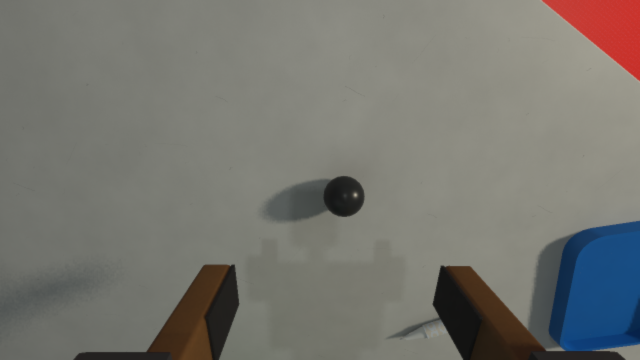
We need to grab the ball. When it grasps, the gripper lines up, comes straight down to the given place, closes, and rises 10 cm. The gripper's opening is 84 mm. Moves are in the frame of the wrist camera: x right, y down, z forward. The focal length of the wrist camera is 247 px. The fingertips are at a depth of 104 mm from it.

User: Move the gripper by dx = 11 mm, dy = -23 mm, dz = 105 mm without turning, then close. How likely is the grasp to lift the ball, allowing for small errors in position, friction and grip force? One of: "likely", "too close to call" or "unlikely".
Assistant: likely

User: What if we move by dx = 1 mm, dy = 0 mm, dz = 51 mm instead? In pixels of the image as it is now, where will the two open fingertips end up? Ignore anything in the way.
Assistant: [265, 250] and [399, 250]

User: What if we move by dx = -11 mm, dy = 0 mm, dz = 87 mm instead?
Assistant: [261, 236] and [369, 237]
